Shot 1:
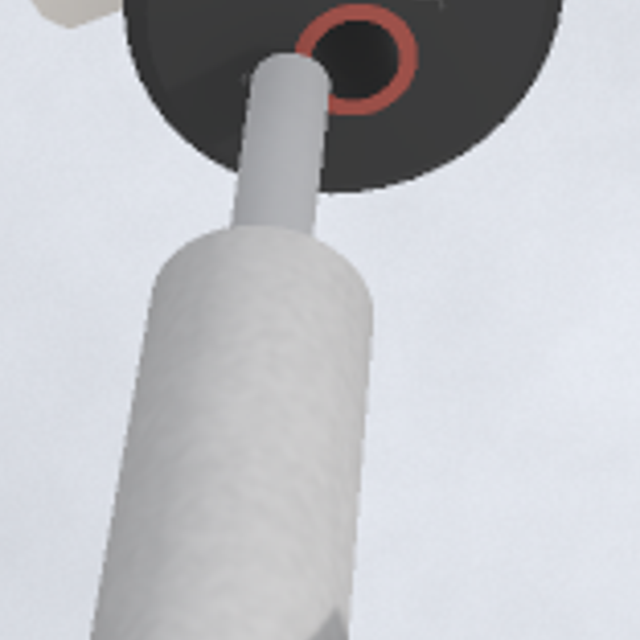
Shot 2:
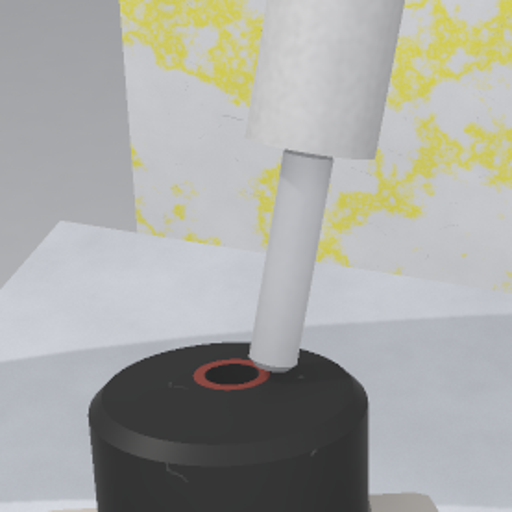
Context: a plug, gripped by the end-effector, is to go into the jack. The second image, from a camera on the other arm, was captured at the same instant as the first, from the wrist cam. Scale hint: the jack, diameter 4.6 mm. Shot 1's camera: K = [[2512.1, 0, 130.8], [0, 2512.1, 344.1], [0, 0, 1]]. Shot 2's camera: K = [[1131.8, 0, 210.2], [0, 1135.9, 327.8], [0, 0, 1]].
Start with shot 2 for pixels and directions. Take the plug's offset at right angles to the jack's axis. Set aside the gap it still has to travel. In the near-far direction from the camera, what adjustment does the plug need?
Move it farther from the camera.

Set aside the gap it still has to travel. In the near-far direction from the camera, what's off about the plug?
It's too near the camera.

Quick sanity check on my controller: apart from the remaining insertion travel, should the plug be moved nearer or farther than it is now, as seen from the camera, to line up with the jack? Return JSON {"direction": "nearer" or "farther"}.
{"direction": "farther"}

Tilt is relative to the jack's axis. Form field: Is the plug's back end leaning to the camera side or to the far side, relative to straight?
The back end leans 6° to the far side.

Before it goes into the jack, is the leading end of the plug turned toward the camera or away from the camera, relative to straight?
toward

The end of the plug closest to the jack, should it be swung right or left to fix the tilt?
It should be swung right.

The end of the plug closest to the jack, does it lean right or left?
It leans left.

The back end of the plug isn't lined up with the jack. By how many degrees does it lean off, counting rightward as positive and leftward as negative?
+12°

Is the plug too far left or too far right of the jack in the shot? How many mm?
Right, 3.3 mm
